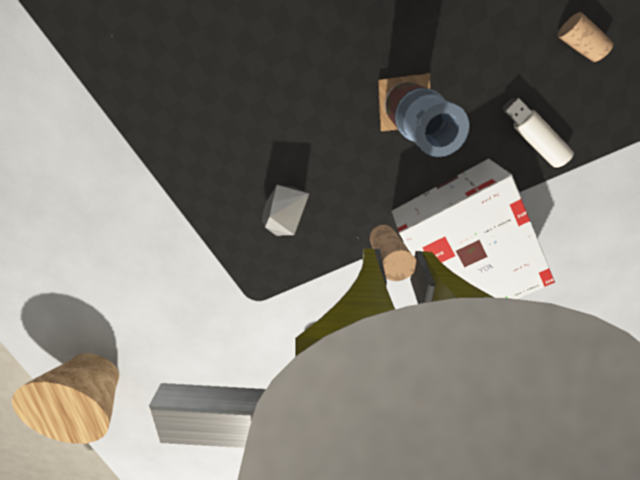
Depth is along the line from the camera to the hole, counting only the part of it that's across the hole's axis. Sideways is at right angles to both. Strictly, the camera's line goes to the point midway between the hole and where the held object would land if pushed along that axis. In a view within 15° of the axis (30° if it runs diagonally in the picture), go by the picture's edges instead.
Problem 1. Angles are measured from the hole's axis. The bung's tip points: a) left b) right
a
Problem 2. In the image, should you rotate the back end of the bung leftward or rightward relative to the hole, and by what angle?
Leftward, 7°
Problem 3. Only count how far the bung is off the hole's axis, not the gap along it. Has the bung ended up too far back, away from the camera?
Yes
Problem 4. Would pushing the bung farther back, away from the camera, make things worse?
Yes
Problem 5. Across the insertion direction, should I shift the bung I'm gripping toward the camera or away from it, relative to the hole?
I should shift it toward the camera.
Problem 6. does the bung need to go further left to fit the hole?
no
